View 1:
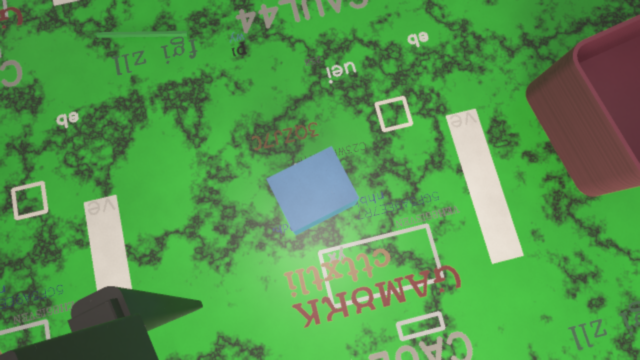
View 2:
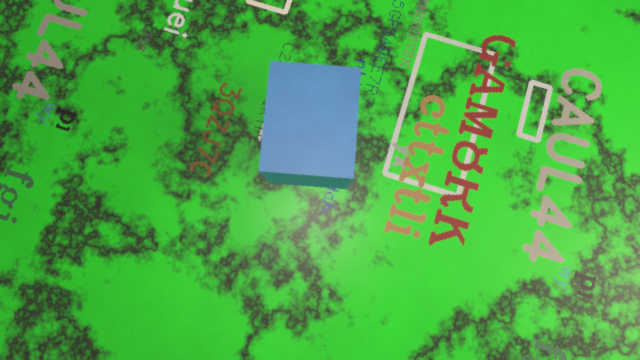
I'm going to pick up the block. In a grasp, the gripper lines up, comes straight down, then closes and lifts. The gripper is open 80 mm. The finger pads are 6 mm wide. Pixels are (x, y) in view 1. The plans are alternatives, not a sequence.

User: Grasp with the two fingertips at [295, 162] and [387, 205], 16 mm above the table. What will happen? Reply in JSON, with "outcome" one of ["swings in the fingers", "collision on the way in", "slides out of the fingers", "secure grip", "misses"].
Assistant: {"outcome": "slides out of the fingers"}

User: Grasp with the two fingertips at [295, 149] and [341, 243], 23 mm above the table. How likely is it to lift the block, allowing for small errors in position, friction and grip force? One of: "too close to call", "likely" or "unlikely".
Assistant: likely

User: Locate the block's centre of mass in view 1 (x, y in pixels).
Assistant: [312, 192]

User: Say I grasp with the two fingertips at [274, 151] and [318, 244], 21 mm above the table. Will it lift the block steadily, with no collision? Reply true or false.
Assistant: true

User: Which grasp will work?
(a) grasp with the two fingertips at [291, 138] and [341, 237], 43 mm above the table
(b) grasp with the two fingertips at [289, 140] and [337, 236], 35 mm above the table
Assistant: (b)

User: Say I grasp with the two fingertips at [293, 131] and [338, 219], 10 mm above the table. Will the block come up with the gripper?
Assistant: Yes

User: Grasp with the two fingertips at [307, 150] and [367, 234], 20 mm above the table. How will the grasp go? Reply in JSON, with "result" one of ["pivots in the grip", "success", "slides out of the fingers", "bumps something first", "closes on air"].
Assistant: {"result": "success"}

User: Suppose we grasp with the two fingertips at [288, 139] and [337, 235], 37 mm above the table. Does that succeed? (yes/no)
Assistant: yes
